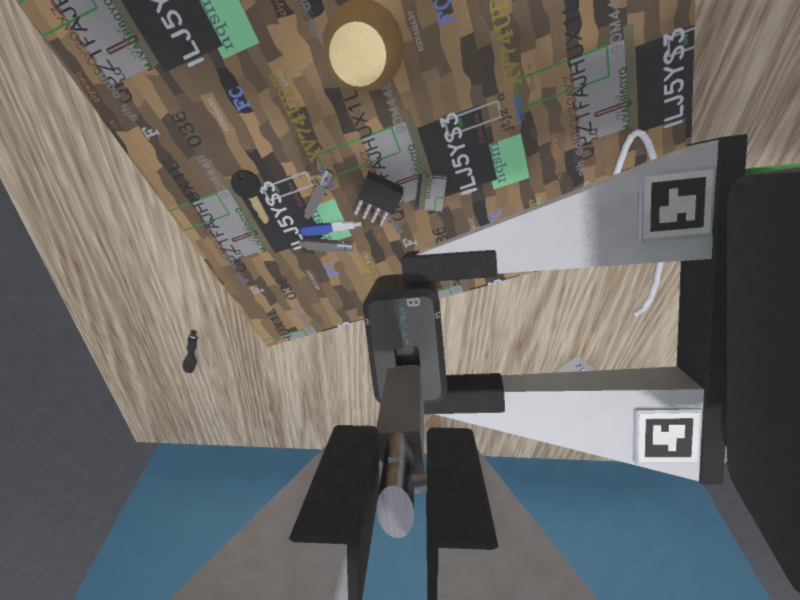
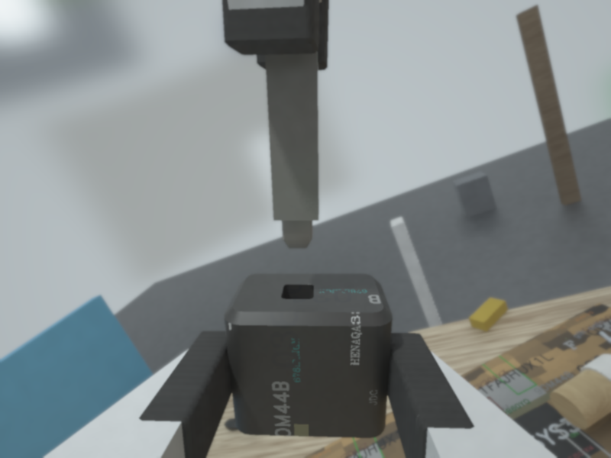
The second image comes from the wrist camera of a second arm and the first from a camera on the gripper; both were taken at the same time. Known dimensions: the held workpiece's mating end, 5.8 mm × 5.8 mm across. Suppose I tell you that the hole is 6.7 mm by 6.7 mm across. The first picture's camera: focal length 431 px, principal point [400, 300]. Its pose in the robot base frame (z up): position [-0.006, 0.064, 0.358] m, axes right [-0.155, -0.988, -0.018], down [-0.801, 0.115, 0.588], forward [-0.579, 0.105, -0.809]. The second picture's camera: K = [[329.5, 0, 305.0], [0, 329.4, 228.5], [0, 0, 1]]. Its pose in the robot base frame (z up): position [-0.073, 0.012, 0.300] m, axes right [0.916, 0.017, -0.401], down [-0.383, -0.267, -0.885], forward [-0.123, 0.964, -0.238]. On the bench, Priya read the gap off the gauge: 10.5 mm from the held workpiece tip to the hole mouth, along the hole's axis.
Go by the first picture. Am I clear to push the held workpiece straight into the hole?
Yes. It's lined up and straight, so guide it straight in.
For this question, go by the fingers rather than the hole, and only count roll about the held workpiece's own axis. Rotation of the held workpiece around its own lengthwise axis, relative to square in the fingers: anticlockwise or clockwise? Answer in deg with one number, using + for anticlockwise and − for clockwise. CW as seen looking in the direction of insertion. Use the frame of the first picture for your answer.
6.0
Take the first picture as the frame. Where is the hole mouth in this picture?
[407, 359]
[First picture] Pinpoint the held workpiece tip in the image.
[406, 373]
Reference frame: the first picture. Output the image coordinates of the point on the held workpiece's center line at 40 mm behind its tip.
[398, 473]
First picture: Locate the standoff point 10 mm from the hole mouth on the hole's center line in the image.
[406, 373]
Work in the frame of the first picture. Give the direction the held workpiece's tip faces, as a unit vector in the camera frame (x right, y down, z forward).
[0.05, -0.23, 0.97]
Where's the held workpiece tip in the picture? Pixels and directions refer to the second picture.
[298, 245]
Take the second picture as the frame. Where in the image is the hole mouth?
[298, 291]
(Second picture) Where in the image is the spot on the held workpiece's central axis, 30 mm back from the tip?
[293, 86]
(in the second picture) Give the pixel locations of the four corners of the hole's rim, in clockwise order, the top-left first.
[284, 284], [313, 284], [313, 298], [280, 298]
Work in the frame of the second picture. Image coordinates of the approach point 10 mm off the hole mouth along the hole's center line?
[296, 247]
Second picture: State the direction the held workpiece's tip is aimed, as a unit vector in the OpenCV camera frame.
[0.02, 0.96, 0.29]
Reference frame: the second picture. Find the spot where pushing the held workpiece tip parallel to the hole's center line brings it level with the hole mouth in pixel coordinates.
[299, 291]
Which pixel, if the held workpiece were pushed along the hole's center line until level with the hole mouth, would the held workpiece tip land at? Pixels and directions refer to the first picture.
[407, 357]
